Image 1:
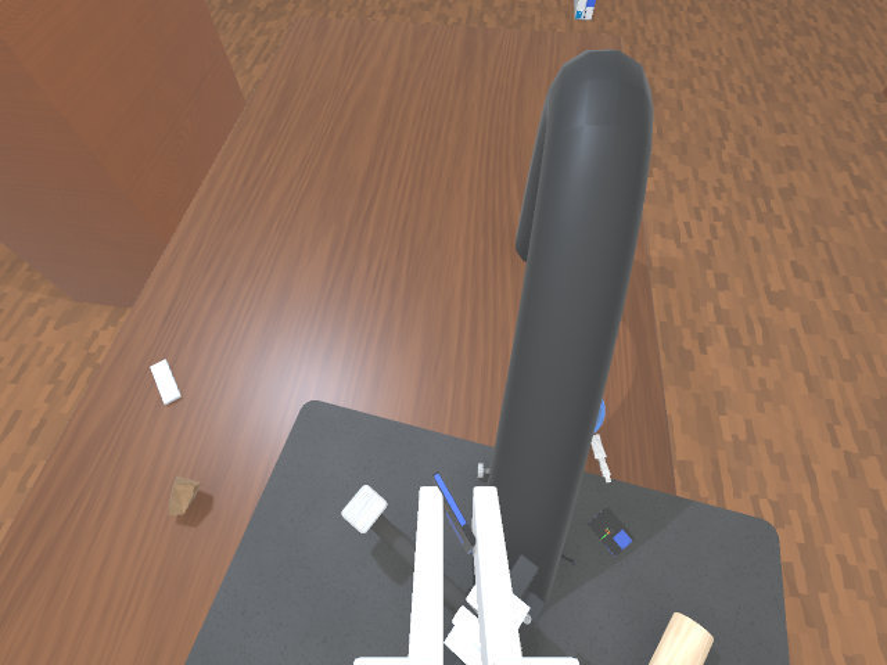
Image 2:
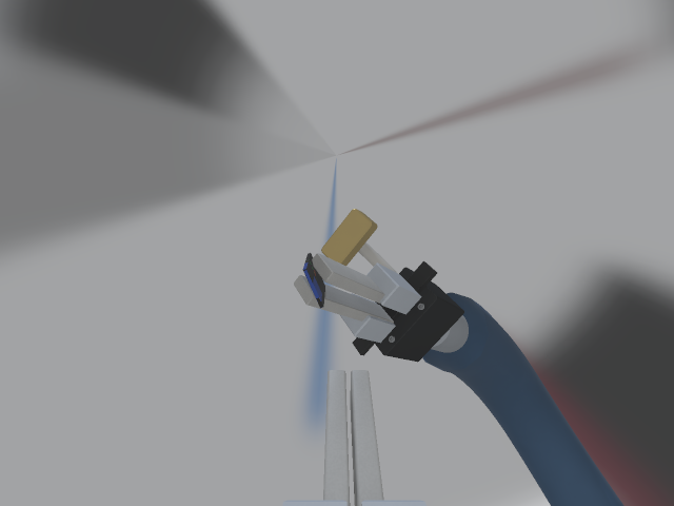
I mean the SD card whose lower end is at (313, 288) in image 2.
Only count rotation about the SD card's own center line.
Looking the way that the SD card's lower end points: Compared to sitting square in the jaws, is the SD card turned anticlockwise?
yes
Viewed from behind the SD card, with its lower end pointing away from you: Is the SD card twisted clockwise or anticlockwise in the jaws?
anticlockwise
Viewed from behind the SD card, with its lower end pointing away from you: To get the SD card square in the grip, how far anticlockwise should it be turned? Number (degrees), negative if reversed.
-30
